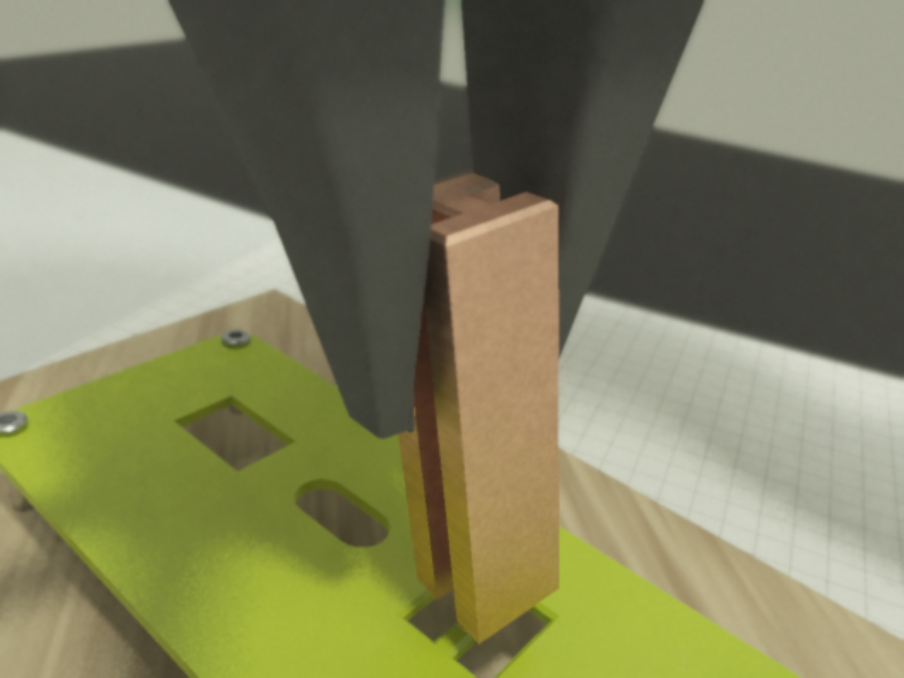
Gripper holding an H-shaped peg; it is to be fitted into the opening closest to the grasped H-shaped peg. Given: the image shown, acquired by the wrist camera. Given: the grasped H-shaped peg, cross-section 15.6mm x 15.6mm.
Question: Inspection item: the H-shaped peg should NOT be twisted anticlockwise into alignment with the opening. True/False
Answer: False

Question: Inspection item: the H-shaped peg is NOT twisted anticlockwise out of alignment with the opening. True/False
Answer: True

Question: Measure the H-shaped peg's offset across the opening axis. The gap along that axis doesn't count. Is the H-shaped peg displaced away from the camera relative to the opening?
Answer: Yes

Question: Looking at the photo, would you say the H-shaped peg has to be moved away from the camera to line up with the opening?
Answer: No

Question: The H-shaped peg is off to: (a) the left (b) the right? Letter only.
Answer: b

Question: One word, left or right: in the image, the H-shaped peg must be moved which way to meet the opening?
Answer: left

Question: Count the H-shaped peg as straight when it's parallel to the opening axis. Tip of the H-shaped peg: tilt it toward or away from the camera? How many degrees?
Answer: Toward, 2.4°

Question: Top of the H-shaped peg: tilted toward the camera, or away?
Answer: Toward

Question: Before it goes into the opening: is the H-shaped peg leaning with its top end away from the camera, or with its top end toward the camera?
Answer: toward

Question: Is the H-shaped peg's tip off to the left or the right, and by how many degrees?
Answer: The right, 9.2°

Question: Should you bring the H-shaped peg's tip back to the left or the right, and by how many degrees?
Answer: The left, 9.2°

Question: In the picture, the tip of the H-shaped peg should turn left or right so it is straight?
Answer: left
